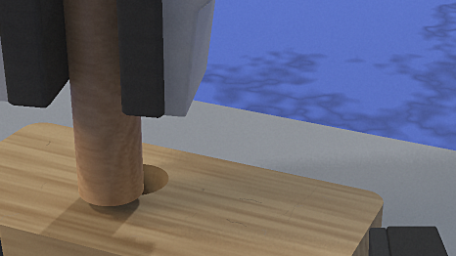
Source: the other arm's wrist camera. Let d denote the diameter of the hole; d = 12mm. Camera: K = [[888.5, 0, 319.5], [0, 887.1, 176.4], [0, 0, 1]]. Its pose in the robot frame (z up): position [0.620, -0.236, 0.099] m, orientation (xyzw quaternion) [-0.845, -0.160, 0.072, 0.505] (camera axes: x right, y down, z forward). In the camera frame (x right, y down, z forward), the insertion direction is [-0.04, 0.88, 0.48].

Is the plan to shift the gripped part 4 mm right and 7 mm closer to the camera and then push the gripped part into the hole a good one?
Not yet. That move goes the wrong way. Move the gripped part 4 mm right and 7 mm farther from the camera. Then guide it straight in.

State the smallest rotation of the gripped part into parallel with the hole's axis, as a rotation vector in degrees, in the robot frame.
[-1, -2, 0]

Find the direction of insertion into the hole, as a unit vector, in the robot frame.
[0.00, 0.00, -1.00]
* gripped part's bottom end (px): [111, 189]
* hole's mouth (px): [135, 179]
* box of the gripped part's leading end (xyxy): [78, 173, 143, 206]
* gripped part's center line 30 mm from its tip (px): [101, 26]
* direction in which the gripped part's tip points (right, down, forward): [-0.07, 0.86, 0.50]
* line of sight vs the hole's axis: 61.3°
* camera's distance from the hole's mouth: 16.6 cm
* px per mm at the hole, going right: 5.6
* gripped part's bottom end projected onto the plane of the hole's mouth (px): [112, 199]
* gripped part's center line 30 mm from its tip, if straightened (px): [97, 24]
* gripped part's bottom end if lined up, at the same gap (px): [135, 169]
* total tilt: 2.1°
